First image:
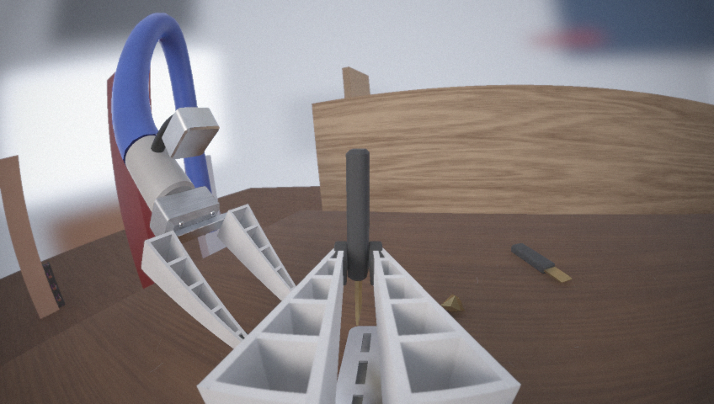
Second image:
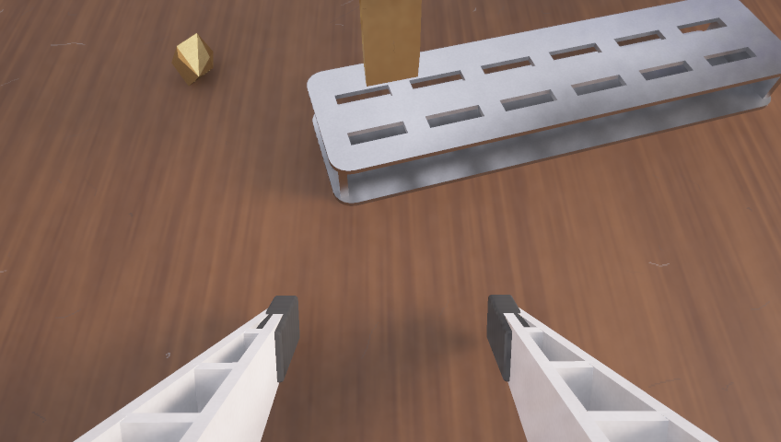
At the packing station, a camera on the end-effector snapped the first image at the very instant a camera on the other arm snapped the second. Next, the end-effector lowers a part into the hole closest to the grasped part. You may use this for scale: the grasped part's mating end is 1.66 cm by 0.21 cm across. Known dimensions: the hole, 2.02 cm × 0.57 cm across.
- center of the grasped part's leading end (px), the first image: [358, 317]
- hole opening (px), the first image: [366, 342]
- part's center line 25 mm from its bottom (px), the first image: [358, 283]
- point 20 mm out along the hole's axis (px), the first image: [363, 319]
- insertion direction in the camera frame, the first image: [0.09, 0.97, 0.22]
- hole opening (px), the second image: [377, 133]
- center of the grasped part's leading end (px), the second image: [392, 80]
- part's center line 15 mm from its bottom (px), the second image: [391, 37]
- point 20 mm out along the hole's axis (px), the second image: [376, 89]
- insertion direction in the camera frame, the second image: [-0.01, 0.54, 0.84]
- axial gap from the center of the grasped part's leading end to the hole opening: 25 mm
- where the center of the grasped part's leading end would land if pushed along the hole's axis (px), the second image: [391, 135]
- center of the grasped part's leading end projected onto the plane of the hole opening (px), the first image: [362, 346]
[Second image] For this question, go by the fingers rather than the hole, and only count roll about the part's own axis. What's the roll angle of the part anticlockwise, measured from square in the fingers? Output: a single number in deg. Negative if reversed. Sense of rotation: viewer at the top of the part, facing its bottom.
-7
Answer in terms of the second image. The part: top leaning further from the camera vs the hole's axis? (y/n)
yes
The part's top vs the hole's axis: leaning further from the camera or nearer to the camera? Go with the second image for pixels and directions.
further
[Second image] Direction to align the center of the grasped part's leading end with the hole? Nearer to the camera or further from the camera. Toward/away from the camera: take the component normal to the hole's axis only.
further
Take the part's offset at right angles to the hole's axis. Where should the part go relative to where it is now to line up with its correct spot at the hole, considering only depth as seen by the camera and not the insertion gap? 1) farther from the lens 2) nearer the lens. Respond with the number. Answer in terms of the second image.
1
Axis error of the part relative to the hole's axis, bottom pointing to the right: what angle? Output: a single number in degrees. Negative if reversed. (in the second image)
1
